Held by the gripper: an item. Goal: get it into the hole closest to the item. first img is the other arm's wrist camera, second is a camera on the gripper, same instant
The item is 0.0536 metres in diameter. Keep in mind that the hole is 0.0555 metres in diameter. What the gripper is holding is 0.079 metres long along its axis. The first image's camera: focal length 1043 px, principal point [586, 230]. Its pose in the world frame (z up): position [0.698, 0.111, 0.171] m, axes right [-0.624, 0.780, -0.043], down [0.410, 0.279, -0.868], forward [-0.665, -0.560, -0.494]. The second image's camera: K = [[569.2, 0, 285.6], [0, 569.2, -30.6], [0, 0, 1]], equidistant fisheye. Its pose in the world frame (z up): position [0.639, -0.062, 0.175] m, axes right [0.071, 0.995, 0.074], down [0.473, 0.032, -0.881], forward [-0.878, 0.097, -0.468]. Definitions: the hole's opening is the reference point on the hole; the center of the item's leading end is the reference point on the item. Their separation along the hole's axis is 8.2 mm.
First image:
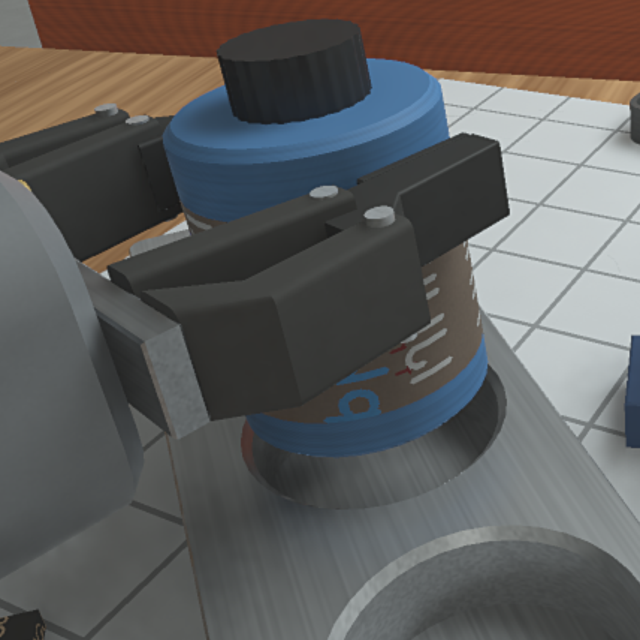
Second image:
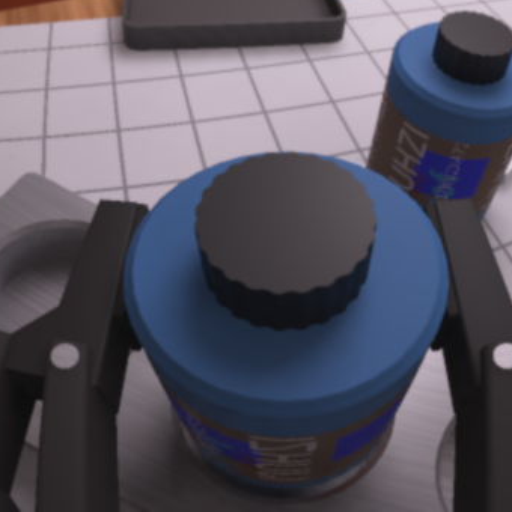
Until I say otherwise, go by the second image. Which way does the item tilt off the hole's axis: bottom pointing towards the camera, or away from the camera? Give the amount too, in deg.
Away, 1°
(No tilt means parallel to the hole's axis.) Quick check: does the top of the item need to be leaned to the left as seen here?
No.
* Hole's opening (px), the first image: [375, 414]
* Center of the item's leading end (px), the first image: [369, 385]
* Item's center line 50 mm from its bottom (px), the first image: [322, 180]
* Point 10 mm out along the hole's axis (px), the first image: [369, 378]
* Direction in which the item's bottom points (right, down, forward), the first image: [0.10, 0.89, 0.45]
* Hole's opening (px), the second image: [284, 402]
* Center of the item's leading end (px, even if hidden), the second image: [286, 393]
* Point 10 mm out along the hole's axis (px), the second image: [287, 390]
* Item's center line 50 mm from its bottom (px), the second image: [286, 307]
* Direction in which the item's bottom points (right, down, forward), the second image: [0.00, 0.88, 0.47]
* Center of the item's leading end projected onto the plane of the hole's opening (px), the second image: [284, 403]
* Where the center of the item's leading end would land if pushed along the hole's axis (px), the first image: [375, 414]
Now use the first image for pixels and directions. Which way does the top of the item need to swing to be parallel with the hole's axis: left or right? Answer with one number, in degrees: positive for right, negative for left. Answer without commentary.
2
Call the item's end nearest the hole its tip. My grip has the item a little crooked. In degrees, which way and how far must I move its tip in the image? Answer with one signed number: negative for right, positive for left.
2°
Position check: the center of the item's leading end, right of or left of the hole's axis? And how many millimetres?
Left, 0.2 mm
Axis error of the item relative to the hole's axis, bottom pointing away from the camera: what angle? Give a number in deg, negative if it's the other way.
-4
